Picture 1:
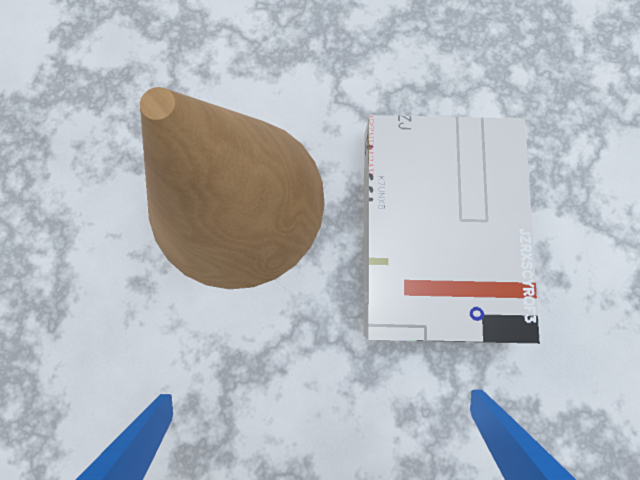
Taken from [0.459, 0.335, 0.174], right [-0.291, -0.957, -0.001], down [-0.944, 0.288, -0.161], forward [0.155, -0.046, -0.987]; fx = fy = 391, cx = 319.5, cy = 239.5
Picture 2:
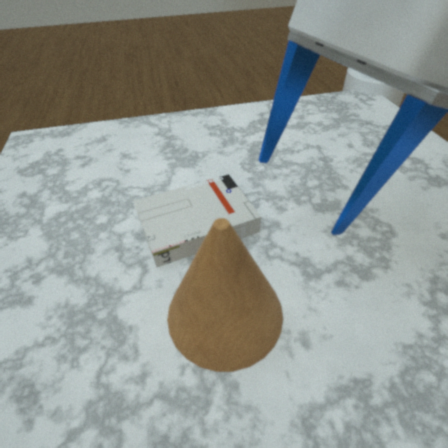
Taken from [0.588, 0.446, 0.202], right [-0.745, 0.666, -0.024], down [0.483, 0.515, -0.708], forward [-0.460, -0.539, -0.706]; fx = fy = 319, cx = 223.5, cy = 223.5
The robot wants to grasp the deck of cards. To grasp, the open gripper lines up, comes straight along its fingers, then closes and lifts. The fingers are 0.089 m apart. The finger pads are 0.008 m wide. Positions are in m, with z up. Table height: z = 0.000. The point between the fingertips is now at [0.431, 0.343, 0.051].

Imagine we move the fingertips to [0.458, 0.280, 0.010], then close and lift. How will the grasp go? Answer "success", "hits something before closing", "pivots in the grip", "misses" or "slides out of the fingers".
success

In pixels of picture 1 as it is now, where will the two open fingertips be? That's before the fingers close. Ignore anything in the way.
[340, 268] and [552, 265]

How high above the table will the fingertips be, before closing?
0.010 m

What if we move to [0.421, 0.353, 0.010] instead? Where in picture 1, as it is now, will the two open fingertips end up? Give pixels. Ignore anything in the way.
[191, 411] and [416, 408]

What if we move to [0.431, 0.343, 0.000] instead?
[216, 374] and [425, 371]

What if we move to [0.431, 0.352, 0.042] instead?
[156, 405] and [434, 401]

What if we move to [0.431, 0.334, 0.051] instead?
[202, 394] and [499, 390]

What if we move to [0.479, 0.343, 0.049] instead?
[140, 254] and [416, 250]

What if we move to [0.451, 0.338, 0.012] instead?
[209, 325] and [428, 322]

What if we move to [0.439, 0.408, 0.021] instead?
[25, 416] and [267, 413]

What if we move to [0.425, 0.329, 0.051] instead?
[223, 410] and [522, 406]
